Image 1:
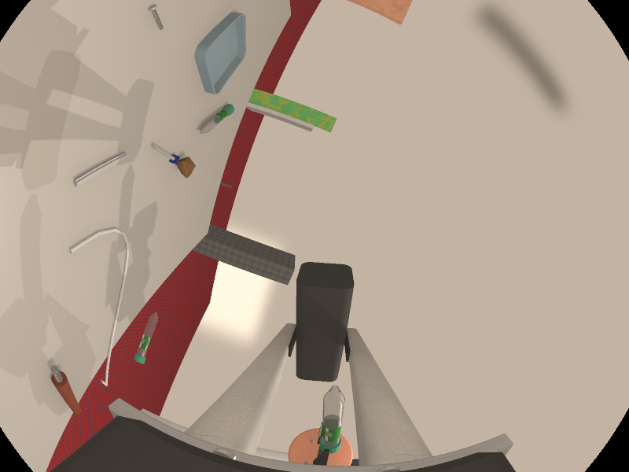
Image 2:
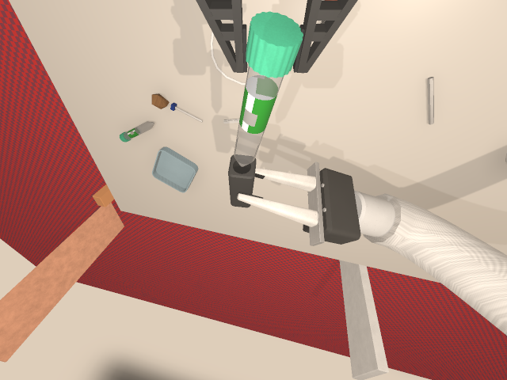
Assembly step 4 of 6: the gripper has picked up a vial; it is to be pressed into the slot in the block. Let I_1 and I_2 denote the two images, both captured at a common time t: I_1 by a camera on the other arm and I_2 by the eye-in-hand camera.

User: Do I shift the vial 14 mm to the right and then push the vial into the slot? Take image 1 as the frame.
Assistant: Not yet. That move goes the wrong way. Swing the vial's back end 5 degrees to the left and 7 degrees further from the camera, pivoting on its leading end. Shift the vial 14 mm to the left. Then guide it straight in.
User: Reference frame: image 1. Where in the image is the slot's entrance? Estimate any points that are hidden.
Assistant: (319, 366)
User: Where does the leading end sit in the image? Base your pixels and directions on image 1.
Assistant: (335, 387)
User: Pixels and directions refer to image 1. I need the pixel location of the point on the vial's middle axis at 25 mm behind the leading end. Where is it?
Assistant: (333, 404)
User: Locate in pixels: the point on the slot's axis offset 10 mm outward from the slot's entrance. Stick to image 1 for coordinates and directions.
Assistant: (318, 374)
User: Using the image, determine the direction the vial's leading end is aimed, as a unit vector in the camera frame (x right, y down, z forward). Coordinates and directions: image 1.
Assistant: [-0.02, -0.98, -0.19]
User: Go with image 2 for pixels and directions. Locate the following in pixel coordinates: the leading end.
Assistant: (242, 164)
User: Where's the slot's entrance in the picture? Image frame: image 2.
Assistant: (242, 166)
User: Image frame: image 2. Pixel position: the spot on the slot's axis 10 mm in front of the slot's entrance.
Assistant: (242, 160)
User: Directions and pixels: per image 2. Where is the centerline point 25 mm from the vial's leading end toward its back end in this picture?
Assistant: (246, 148)
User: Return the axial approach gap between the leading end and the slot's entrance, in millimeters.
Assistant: 23
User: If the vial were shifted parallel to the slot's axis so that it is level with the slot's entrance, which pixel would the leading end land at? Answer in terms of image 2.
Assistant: (241, 177)
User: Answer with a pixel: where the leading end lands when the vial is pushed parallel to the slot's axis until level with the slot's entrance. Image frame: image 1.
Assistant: (338, 369)
